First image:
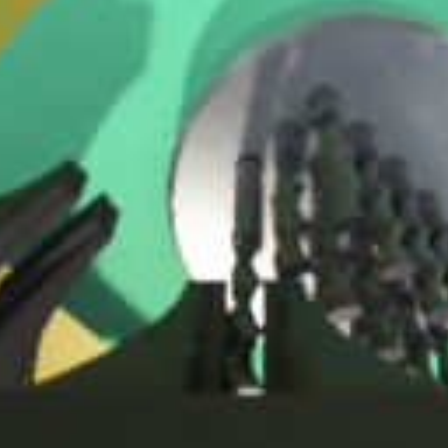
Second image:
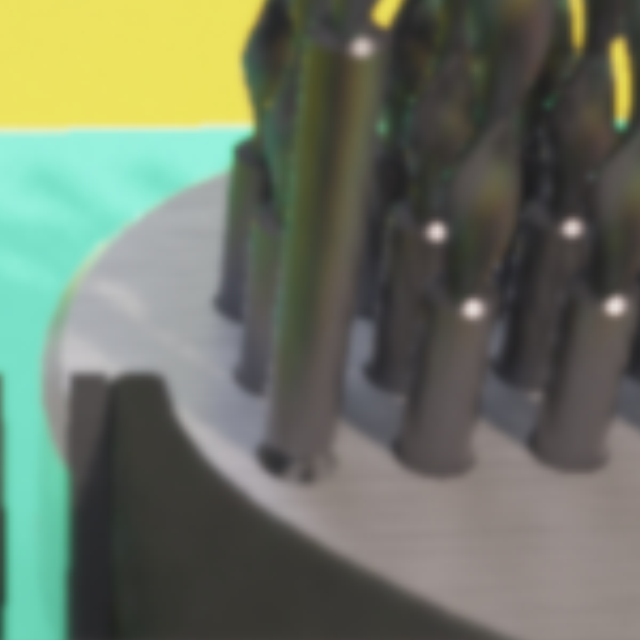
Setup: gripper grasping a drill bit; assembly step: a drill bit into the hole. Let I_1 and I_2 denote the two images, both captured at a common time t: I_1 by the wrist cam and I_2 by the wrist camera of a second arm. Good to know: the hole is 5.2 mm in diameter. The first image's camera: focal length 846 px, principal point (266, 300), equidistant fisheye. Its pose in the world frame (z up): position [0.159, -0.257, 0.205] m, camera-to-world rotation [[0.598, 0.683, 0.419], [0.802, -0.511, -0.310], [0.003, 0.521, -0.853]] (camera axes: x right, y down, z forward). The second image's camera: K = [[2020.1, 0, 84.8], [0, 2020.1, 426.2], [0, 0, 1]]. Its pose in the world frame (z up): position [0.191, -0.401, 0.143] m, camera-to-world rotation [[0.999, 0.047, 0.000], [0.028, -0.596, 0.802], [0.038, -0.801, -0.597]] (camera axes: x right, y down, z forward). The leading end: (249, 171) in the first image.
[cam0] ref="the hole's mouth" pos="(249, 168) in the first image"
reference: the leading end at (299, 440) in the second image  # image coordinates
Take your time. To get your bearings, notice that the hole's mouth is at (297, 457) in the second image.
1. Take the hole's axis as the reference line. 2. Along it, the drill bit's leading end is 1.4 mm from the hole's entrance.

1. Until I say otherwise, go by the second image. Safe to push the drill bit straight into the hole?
Yes. It's lined up and straight, so guide it straight in.
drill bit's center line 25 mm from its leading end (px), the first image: (247, 233)
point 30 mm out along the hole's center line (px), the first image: (246, 244)
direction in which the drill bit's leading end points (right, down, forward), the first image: [-0.01, -0.52, 0.86]
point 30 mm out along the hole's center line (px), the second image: (349, 44)
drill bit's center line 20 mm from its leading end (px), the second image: (332, 174)
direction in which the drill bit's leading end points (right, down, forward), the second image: [-0.04, 0.80, 0.59]
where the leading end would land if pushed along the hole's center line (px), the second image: (297, 457)
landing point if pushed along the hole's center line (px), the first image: (249, 168)
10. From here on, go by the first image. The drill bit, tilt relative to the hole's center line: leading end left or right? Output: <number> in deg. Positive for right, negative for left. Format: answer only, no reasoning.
-0.2
